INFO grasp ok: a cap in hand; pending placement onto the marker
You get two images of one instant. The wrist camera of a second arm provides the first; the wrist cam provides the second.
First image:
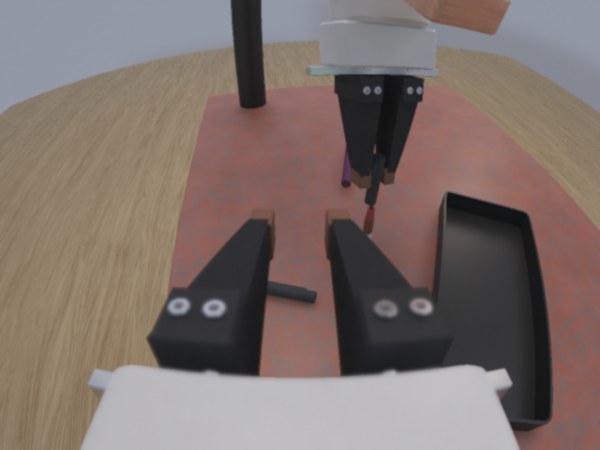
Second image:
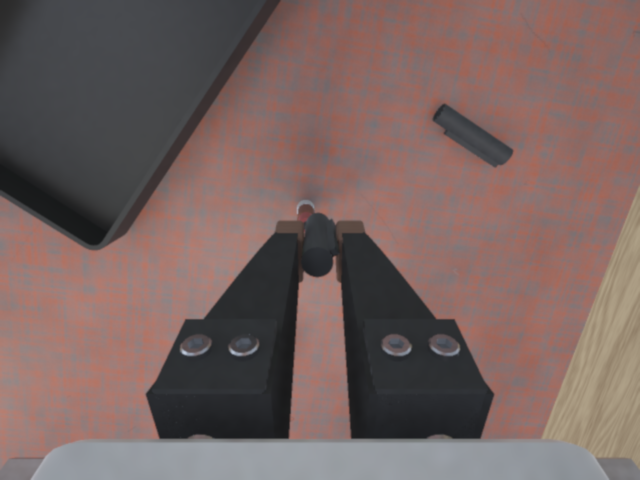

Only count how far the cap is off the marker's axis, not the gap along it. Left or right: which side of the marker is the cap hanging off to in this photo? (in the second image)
right
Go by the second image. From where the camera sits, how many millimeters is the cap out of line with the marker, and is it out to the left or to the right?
4.5 mm, to the right
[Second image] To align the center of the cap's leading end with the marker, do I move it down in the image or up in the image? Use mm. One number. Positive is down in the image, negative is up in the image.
3.4
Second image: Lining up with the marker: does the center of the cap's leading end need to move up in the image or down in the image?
down
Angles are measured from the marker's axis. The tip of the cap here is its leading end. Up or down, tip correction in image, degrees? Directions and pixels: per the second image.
Down 2°
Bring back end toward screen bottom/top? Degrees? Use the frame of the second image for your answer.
Toward screen top, 2°
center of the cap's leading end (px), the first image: (370, 202)
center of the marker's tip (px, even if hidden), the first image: (372, 202)
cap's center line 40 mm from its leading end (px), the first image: (378, 160)
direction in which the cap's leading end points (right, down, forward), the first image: [-0.02, 0.74, 0.67]
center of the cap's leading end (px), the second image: (317, 224)
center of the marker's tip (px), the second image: (307, 229)
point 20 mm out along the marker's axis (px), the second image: (308, 242)
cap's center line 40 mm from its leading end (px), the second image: (317, 257)
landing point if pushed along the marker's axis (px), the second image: (317, 221)
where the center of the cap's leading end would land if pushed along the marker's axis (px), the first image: (369, 206)
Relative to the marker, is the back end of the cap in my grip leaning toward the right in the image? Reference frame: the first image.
Yes
